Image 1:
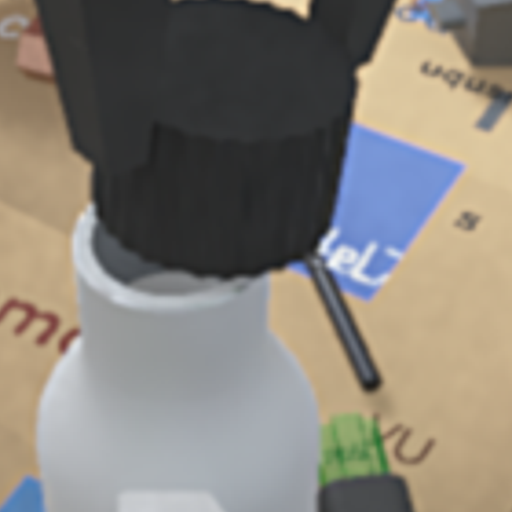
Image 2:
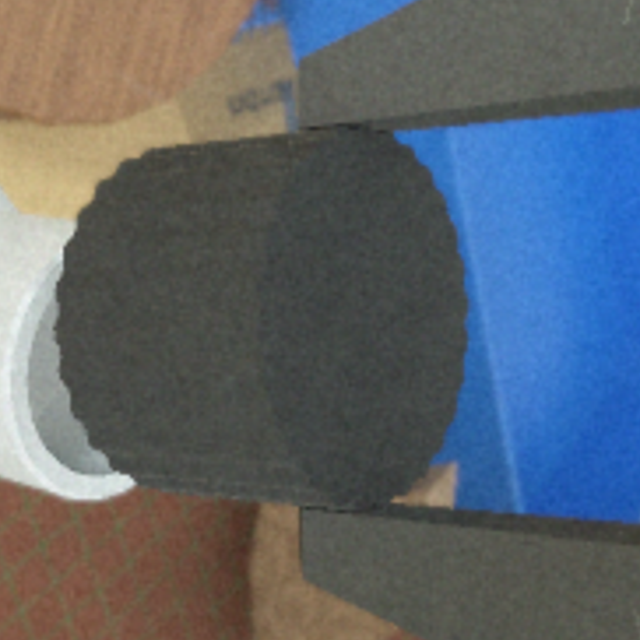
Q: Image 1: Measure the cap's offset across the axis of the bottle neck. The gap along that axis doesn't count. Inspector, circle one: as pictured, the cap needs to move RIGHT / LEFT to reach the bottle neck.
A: Left
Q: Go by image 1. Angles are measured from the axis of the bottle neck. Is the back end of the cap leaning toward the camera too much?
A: No
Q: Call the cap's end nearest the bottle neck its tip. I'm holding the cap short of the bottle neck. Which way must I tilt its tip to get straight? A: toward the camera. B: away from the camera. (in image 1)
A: B
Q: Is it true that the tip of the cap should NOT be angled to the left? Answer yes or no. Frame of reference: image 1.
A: yes
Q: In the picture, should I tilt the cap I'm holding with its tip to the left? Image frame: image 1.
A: No
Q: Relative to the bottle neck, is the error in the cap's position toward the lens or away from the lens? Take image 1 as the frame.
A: Away from the lens
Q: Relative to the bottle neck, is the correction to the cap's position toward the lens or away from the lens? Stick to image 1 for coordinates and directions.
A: Toward the lens
